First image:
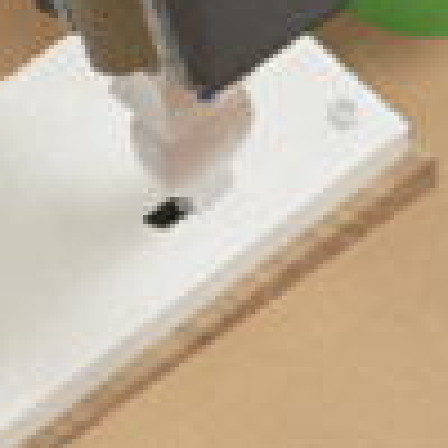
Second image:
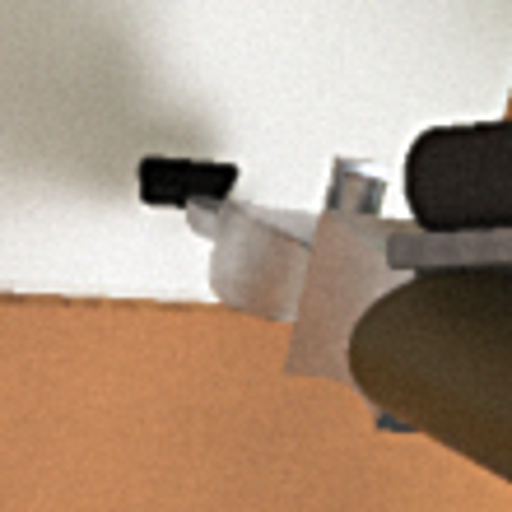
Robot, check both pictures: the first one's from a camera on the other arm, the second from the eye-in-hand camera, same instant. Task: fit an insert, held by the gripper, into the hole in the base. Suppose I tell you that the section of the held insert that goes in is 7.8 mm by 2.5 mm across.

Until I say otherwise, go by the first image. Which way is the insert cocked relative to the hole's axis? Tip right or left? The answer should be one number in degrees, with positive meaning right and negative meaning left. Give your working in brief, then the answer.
Tip at (210, 195)
10 mm back along its center line: (195, 139)
If it were straight, that would be at (206, 136)
The difference has a component of 11.2 px left
At about 8.78 px/mm, that's 11.2 / 8.78 = 1.3 mm
Its back end leans asin(1.3 / 10) = 7° that way, so its tip points right
=> 7
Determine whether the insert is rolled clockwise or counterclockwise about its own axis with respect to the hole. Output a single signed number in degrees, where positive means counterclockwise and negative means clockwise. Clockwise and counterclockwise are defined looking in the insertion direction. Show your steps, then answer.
Across its tip, its midline runs from (186, 215) to (234, 175)
Matched to the hole, that would run from (186, 215) to (234, 175)
So it's rolled about 0°
=> 0
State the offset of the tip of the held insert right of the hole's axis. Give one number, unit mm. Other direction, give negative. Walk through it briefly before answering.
Tip at (210, 195), hole at (177, 207)
Gap along the axis ≈ 0.9 mm
Pushed straight in, it lands at (210, 200)
Its miss has a component of 33.6 px right
Scale that way ≈ 8.41 px/mm
Offset = 33.6 / 8.41 = 4.0 mm
=> 4.0
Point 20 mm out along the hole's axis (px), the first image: (166, 86)
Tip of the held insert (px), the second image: (227, 217)
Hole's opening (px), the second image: (186, 184)
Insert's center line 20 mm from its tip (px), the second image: (387, 303)
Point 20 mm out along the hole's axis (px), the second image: (367, 288)
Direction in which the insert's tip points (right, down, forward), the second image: [-0.56, -0.37, 0.74]
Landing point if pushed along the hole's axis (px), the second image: (220, 213)
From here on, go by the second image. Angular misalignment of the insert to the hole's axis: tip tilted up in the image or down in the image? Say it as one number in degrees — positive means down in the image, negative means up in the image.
1
